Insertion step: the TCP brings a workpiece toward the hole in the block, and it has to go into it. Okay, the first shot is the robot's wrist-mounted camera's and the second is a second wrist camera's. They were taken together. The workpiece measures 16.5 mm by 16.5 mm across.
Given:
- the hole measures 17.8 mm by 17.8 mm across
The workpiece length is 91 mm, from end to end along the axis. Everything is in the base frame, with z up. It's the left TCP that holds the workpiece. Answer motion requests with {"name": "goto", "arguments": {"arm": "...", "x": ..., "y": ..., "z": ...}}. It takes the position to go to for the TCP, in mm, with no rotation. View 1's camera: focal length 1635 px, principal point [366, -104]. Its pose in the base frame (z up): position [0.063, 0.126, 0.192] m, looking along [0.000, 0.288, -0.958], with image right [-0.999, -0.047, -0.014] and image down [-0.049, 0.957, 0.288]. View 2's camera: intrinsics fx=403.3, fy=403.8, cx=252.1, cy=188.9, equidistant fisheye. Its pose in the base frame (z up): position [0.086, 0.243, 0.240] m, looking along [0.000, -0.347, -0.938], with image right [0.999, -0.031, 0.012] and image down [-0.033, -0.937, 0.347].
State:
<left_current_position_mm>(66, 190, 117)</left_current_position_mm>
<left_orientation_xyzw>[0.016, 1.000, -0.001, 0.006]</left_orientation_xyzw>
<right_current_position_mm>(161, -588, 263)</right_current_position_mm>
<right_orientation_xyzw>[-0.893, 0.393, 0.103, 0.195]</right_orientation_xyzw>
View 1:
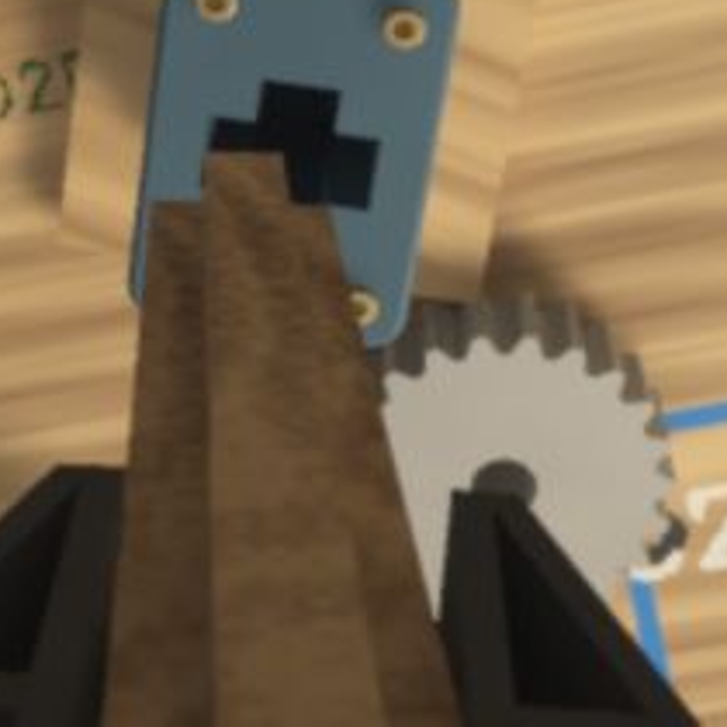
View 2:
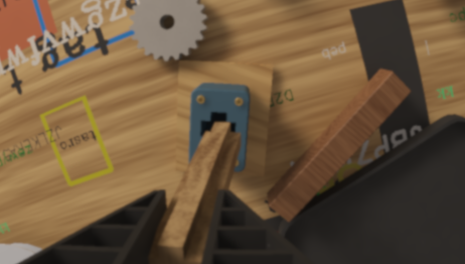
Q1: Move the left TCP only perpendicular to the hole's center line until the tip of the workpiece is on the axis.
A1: {"name": "goto", "arguments": {"arm": "left", "x": 62, "y": 191, "z": 117}}
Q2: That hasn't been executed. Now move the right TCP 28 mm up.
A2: {"name": "goto", "arguments": {"arm": "right", "x": 161, "y": -588, "z": 291}}
